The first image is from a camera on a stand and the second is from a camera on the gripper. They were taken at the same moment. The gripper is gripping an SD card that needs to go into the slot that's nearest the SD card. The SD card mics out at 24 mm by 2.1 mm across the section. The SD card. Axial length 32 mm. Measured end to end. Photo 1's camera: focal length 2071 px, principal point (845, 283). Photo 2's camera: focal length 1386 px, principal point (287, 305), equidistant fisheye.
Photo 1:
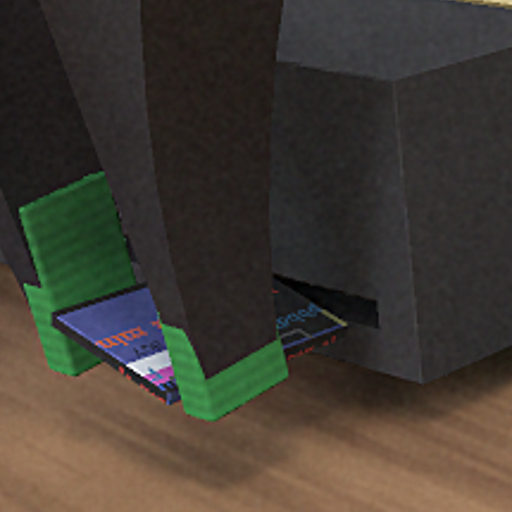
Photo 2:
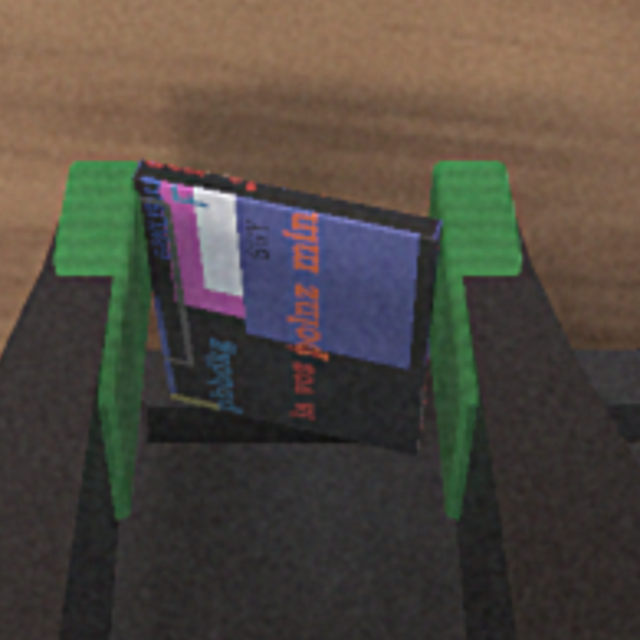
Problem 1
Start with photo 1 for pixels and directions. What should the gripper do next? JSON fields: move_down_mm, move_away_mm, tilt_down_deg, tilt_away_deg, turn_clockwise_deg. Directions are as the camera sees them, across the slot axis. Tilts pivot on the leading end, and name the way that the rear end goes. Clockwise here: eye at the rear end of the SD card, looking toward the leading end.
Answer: {"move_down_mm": 2.1, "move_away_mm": -0.5, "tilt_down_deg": 1, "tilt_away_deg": 2, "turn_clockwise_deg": -16}
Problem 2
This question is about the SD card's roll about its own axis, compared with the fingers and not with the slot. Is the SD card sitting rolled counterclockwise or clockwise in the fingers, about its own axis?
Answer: Clockwise
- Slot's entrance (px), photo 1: (313, 300)
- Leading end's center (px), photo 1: (290, 293)
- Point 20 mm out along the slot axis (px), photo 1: (203, 341)
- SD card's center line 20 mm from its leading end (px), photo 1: (180, 333)
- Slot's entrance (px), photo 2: (280, 421)
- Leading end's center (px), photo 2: (294, 418)
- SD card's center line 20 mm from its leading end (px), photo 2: (288, 291)
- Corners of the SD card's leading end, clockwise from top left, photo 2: (178, 381), (421, 438), (415, 457), (171, 399)
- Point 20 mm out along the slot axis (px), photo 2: (280, 294)
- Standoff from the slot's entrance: 3.0 mm
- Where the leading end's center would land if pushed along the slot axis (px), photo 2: (294, 435)
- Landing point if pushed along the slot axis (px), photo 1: (306, 288)
